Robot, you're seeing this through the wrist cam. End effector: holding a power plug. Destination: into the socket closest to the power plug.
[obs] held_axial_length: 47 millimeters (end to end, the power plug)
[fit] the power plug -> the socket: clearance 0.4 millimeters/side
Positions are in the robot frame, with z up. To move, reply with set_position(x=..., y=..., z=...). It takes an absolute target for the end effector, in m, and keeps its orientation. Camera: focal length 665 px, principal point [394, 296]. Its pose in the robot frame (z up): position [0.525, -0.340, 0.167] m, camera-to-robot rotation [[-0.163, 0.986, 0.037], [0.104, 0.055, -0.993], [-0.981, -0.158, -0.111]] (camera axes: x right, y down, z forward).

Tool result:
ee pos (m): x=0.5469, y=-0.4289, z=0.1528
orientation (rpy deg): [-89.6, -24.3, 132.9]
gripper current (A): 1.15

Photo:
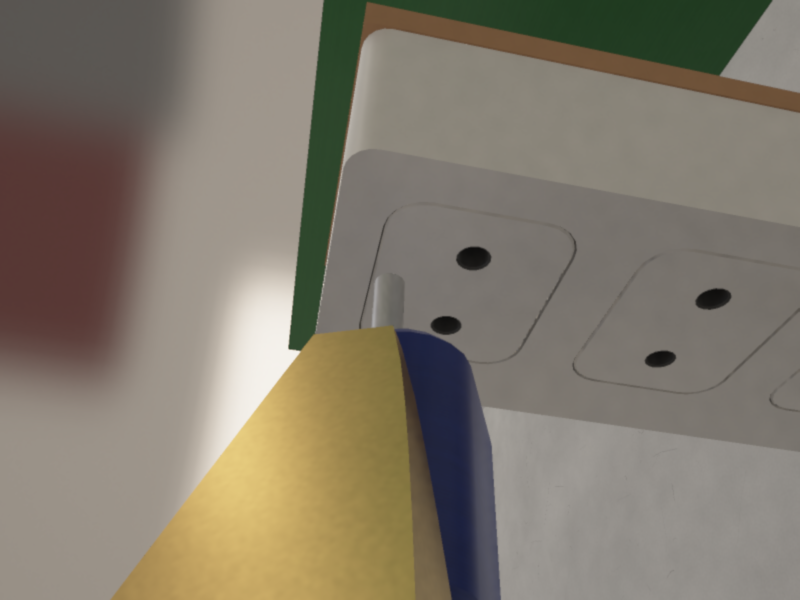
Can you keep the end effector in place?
set_position(x=0.5469, y=-0.4289, z=0.1528)
